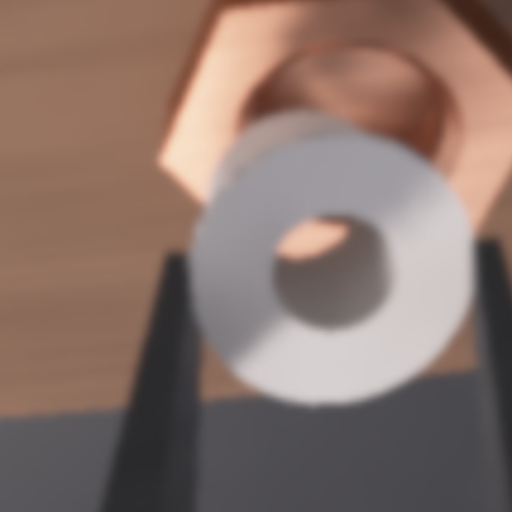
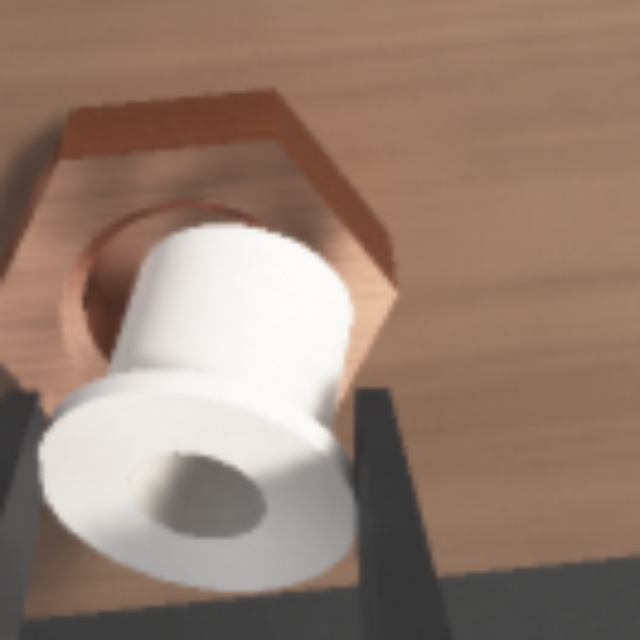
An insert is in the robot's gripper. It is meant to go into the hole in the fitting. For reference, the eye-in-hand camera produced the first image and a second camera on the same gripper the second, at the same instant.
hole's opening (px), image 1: (349, 138)
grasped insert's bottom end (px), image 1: (300, 202)
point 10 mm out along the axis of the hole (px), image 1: (351, 198)
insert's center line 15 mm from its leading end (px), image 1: (325, 254)
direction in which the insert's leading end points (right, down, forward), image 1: [-0.18, -0.17, 0.97]
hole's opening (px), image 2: (188, 314)
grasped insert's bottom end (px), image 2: (244, 300)
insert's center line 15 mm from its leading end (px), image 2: (208, 444)
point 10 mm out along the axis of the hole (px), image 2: (182, 379)
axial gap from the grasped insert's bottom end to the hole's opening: 4.7 mm
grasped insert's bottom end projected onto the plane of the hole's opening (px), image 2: (245, 271)
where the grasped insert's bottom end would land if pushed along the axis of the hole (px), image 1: (300, 175)

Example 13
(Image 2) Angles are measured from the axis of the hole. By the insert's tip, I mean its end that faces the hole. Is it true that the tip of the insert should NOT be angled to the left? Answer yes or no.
no

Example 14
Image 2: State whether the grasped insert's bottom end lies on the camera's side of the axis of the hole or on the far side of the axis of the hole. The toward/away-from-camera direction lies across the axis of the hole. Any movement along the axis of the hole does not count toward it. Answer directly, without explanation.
camera's side

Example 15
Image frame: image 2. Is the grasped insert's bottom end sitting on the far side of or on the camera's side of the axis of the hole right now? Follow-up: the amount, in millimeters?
camera's side, 4.8 mm

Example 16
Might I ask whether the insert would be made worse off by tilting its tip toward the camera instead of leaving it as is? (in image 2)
Yes

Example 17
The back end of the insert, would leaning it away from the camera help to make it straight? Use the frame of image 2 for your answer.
No

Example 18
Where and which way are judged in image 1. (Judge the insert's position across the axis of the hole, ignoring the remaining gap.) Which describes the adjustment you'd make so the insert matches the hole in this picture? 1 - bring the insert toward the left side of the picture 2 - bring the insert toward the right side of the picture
2

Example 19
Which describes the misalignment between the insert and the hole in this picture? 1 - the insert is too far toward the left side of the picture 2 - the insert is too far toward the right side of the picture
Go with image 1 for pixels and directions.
1
